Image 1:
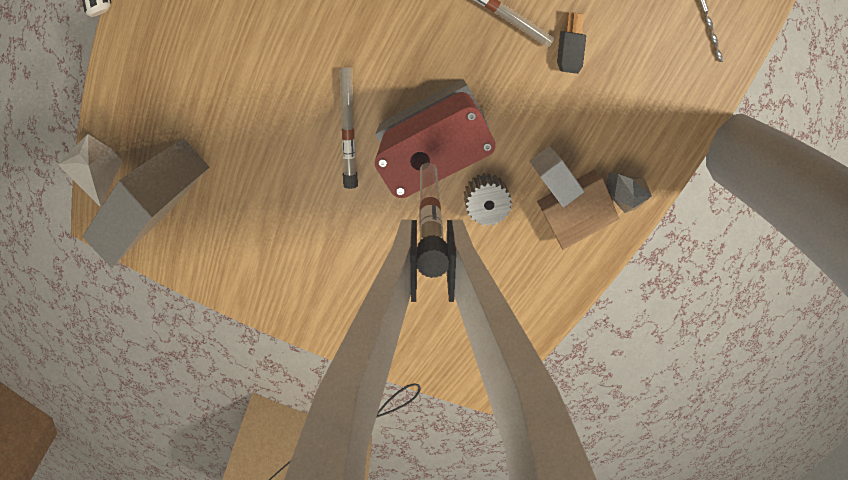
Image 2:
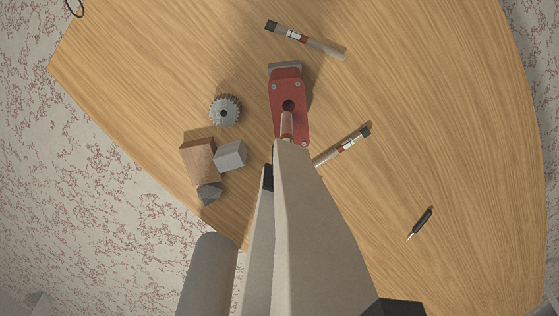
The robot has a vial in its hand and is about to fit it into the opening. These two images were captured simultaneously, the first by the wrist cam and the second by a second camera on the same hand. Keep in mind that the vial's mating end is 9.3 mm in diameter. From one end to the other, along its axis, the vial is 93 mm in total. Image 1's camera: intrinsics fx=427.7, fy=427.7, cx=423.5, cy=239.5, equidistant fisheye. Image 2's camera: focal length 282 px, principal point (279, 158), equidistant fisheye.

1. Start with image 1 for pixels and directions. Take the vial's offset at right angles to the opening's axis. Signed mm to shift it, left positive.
4.5 mm
